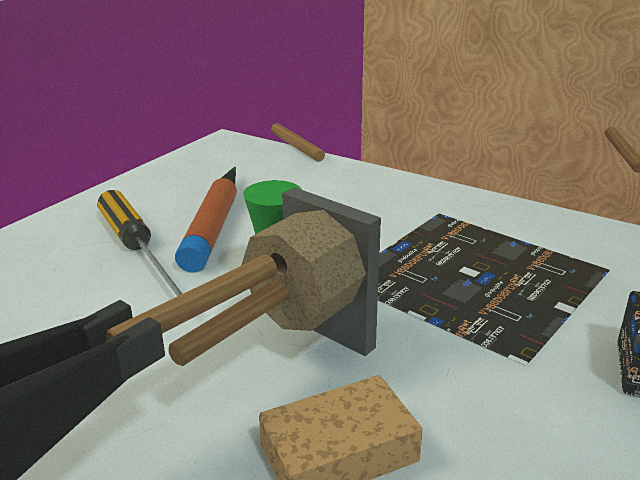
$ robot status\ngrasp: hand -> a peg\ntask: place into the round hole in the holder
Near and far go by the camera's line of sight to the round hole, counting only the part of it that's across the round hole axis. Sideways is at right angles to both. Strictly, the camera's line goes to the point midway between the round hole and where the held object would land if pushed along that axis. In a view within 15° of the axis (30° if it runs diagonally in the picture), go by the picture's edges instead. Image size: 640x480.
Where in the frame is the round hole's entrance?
[278, 263]
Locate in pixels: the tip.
[270, 264]
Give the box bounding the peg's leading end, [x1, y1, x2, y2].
[263, 255, 276, 273]
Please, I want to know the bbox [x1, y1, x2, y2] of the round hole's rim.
[269, 252, 287, 274]
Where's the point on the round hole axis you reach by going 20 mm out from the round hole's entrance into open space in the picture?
[244, 283]
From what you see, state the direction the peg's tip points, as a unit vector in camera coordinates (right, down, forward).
[0.68, -0.34, 0.66]
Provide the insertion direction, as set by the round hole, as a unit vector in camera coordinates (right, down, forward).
[0.64, -0.38, 0.67]
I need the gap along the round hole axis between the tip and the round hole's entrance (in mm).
5
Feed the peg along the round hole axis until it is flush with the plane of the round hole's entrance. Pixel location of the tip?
[277, 260]
